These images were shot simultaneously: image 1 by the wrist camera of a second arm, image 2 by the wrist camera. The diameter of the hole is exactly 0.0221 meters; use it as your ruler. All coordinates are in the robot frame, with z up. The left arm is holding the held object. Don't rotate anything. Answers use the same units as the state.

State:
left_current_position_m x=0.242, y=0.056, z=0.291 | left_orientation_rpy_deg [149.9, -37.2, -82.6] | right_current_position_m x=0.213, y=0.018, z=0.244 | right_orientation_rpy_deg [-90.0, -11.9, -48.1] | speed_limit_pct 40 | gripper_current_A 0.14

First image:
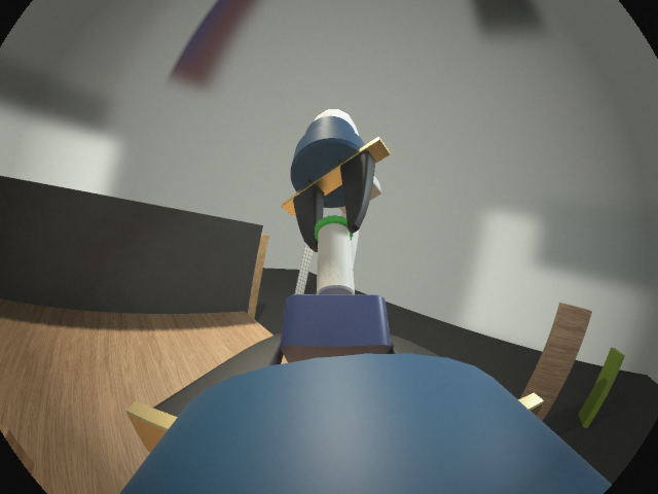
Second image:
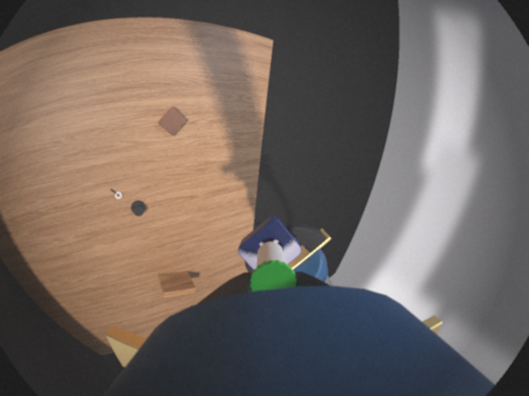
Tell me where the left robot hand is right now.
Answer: x=0.242, y=0.056, z=0.291
